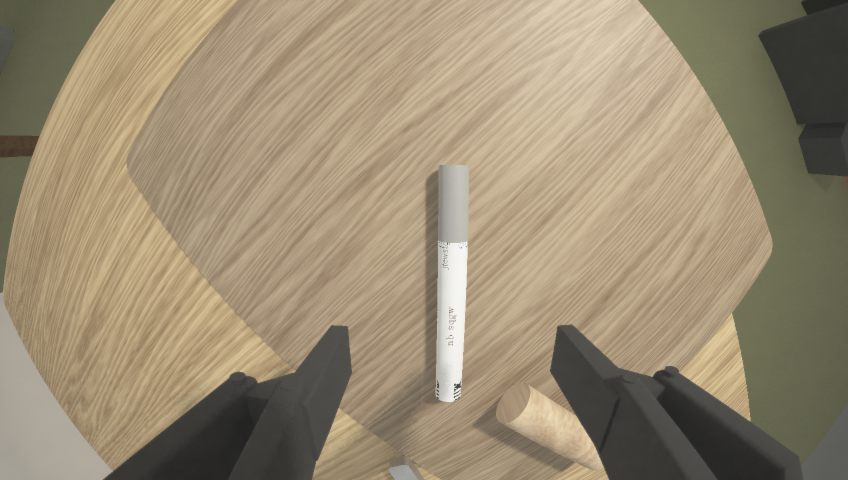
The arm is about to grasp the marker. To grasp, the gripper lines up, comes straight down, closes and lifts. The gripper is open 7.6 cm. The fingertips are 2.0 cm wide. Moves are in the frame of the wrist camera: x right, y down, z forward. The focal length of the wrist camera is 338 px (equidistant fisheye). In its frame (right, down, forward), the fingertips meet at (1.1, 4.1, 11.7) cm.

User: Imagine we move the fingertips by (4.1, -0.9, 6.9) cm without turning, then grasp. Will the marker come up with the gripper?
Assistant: No
